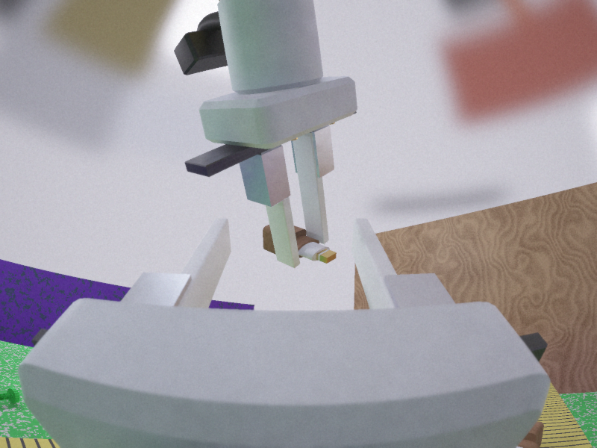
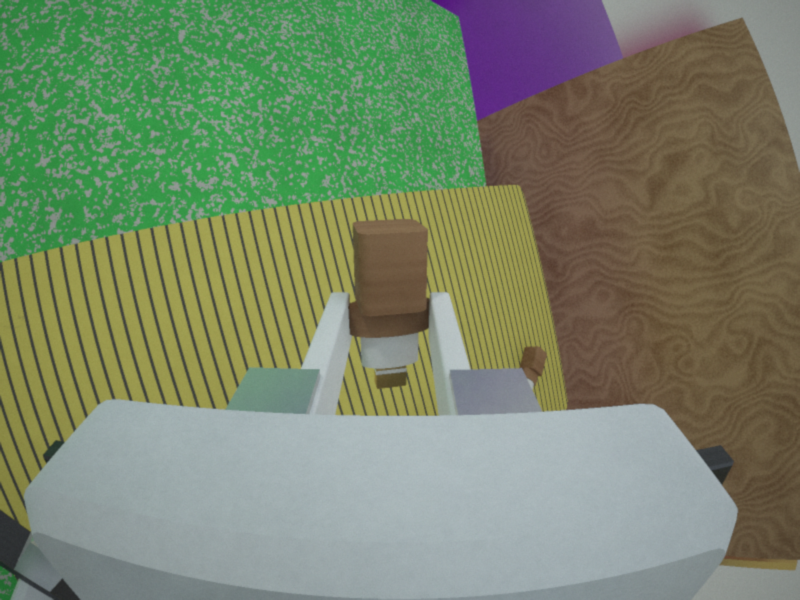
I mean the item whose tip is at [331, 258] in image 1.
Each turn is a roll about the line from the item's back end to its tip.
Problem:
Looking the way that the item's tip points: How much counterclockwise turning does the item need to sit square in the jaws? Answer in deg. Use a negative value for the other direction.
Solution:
-13
